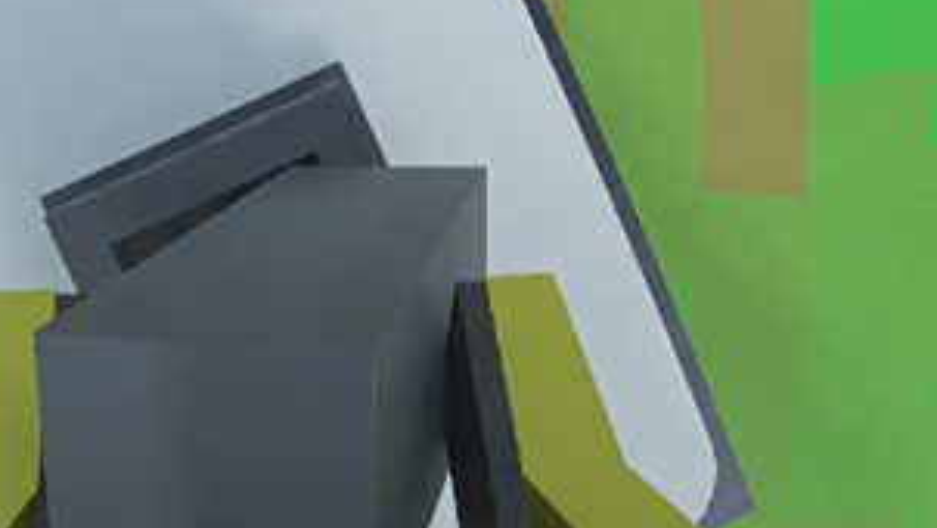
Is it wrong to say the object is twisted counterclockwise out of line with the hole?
Yes
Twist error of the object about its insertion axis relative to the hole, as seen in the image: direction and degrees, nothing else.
clockwise 23°
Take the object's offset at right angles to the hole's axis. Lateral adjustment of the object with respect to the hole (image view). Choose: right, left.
Left
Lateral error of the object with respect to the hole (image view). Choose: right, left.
Right
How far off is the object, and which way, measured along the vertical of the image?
4.8 mm toward the top
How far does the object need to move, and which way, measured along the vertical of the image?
4.8 mm toward the bottom
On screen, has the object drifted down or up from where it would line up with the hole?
Up
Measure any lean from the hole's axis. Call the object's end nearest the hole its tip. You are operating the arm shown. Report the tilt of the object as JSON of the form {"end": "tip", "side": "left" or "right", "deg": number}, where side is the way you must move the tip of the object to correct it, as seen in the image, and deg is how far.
{"end": "tip", "side": "left", "deg": 16}
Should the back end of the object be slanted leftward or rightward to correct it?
It should be slanted rightward.
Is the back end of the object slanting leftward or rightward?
It slants leftward.
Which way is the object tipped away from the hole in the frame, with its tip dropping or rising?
rising
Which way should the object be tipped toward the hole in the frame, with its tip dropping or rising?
dropping
